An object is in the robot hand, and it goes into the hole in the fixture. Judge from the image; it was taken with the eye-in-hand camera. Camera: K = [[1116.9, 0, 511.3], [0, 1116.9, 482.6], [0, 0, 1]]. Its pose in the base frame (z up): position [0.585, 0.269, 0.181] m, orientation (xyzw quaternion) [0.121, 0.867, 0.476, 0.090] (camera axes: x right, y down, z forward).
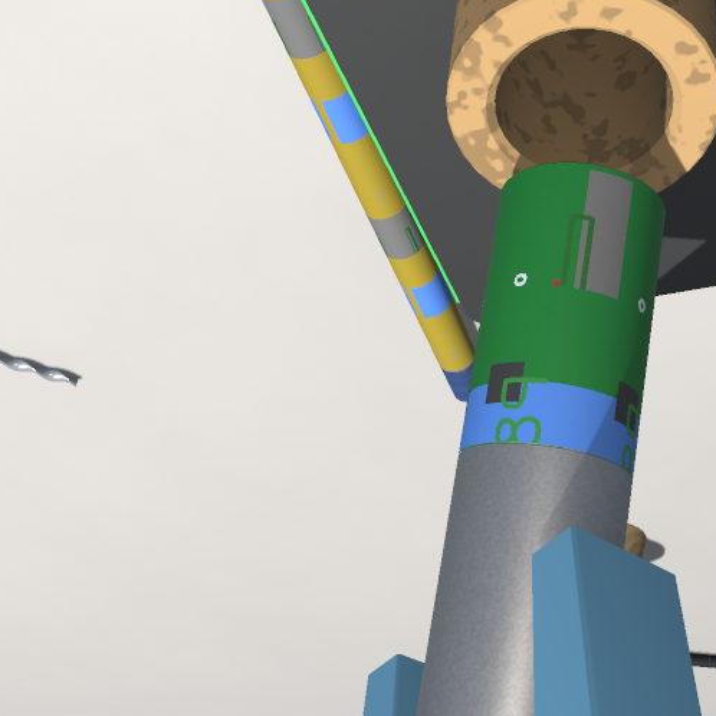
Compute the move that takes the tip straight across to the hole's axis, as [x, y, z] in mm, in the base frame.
[-2.5, -10.0, 0.0]
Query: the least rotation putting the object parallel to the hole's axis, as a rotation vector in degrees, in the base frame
[16, -11, 0]
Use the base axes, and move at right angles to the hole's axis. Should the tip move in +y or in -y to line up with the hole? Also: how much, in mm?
-y, 10.0 mm
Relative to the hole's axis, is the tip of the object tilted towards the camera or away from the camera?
towards
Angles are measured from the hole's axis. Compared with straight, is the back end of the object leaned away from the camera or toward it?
Away from the camera
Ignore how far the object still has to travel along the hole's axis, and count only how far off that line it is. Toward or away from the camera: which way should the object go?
Toward the camera
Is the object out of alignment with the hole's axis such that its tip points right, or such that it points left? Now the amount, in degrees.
right, 7 deg
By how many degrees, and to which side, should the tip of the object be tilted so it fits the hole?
7° to the left
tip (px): (583, 203)
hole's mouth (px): (583, 112)
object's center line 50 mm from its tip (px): (527, 591)
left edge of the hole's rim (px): (494, 113)
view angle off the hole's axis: 39 deg
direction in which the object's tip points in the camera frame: [0.14, -0.96, 0.24]
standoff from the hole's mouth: 4.8 mm
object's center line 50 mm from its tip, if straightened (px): (579, 549)
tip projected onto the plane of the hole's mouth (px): (583, 177)
